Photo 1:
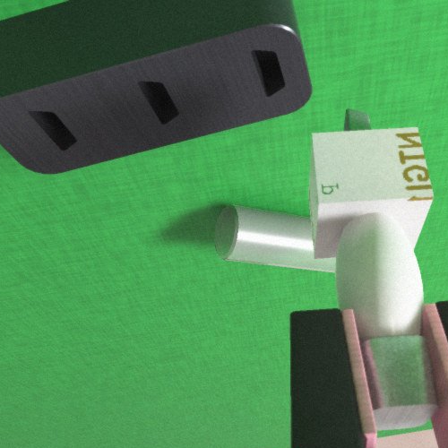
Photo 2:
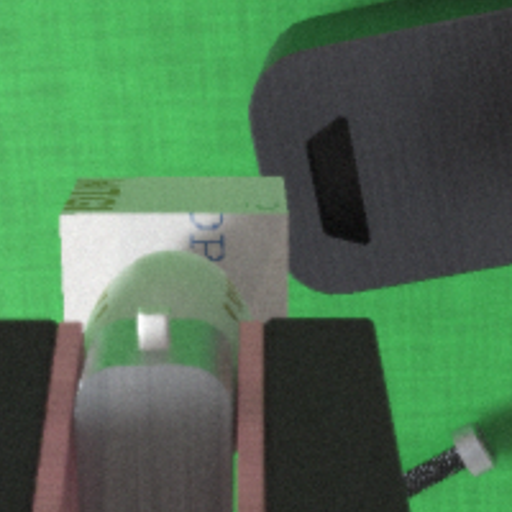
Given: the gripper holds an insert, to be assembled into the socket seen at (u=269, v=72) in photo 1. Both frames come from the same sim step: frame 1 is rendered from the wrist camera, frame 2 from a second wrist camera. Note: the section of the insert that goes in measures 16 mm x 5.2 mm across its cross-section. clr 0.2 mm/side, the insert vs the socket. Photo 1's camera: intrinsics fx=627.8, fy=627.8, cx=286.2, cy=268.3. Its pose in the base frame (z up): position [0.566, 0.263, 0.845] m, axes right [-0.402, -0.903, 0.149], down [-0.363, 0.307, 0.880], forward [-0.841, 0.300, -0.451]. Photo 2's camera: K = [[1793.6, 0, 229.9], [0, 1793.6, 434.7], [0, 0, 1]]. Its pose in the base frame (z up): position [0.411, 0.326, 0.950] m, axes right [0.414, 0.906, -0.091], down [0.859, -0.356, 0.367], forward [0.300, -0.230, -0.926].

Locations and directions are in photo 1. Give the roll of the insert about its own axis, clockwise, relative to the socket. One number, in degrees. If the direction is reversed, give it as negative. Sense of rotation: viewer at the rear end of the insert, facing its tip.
12
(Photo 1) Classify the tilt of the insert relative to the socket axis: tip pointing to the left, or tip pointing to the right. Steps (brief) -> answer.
Tip at (354, 130)
50 mm back along its center line: (386, 340)
If it were straight, that would be at (406, 337)
The difference has a component of 20.5 px to the left
At about 5.34 px/mm, that's 20.5 / 5.34 = 3.8 mm
Its rear end leans asin(3.8 / 50) = 4° that way, so its tip points to the right
Final answer: Right
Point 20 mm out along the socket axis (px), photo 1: (281, 136)
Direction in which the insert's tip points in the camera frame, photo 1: [-0.07, -0.89, 0.45]
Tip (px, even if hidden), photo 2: (186, 256)
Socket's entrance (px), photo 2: (336, 184)
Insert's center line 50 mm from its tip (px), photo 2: (163, 410)
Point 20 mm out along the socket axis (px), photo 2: (330, 227)
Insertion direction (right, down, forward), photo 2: [0.09, -0.37, 0.93]
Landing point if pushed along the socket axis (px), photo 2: (207, 205)
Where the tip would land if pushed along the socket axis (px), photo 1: (335, 56)
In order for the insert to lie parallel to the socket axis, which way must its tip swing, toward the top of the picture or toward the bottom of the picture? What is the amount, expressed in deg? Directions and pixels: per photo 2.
Up, 1°
